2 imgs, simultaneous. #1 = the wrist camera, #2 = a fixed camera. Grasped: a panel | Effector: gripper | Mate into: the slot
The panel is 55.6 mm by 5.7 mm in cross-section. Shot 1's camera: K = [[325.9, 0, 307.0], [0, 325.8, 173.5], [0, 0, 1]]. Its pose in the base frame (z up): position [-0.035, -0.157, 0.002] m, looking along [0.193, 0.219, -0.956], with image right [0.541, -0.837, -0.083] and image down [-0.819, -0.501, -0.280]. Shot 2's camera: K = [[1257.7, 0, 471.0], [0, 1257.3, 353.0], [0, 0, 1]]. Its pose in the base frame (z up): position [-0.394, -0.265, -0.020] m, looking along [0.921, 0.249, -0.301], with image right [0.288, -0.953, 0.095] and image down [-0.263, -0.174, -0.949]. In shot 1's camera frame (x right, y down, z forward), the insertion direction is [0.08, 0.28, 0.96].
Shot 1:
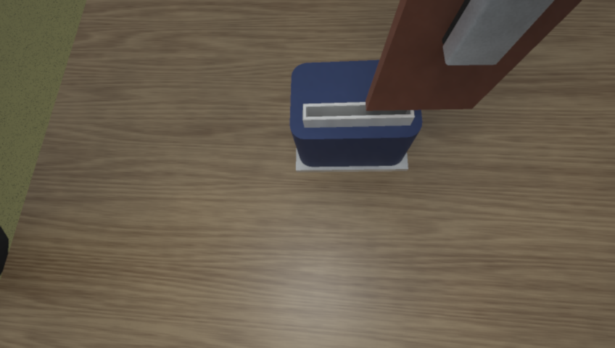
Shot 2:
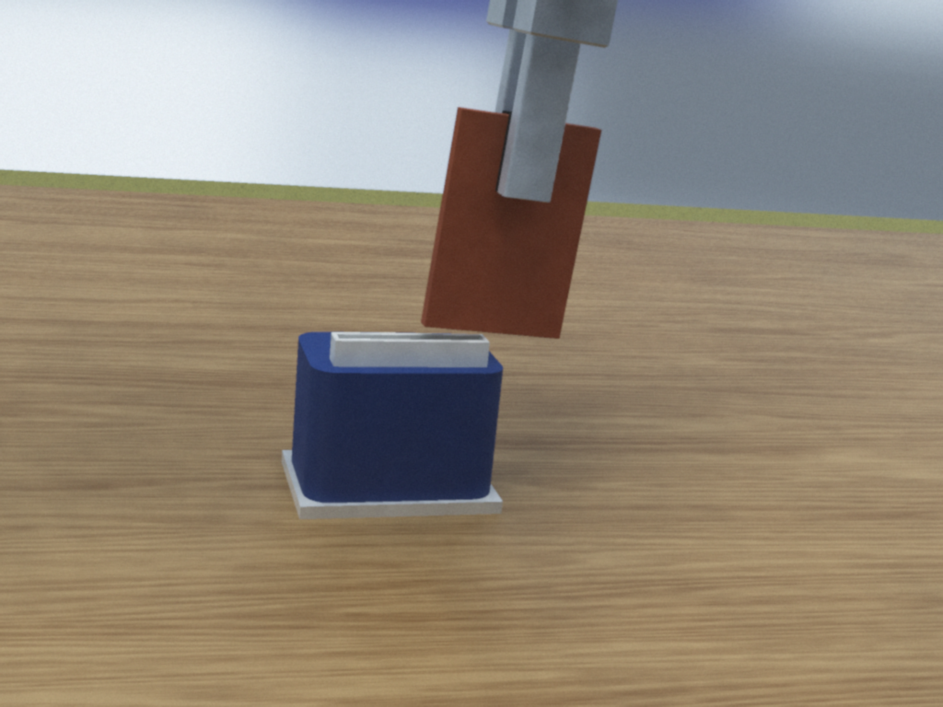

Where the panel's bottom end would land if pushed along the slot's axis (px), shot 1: [417, 107]

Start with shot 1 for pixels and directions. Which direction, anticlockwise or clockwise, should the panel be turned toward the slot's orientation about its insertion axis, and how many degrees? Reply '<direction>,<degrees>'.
clockwise,1.9

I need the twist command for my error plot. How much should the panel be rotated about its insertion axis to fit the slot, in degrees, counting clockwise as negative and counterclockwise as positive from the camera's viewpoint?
-1.9°
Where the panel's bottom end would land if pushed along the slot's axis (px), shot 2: [490, 337]

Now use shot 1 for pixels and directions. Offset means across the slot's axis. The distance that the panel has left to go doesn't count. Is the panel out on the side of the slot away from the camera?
Yes

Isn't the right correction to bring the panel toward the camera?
Yes

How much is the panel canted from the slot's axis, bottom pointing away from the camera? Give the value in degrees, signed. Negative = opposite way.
-2.0

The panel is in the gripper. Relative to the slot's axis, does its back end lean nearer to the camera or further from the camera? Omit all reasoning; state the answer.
Further
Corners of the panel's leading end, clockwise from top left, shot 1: [365, 101], [469, 99], [471, 109], [366, 111]
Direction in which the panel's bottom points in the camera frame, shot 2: [-0.17, 0.95, 0.27]
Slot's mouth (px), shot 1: [357, 110]

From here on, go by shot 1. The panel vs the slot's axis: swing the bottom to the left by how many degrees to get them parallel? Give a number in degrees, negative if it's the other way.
-4.4
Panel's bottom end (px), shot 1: [418, 105]
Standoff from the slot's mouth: 2 mm
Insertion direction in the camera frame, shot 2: [-0.10, 0.95, 0.30]
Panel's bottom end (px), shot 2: [490, 331]
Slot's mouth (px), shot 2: [411, 336]
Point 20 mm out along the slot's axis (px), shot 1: [360, 90]
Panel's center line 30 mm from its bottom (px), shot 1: [440, 71]
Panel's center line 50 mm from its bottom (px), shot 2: [514, 204]

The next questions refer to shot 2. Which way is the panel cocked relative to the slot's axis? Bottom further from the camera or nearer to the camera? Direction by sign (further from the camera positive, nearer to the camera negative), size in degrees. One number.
-1.7

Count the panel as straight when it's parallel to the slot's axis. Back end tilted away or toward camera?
away

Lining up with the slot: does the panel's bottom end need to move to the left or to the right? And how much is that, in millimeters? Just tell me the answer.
Left, 30 mm

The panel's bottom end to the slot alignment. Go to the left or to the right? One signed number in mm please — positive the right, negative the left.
-30
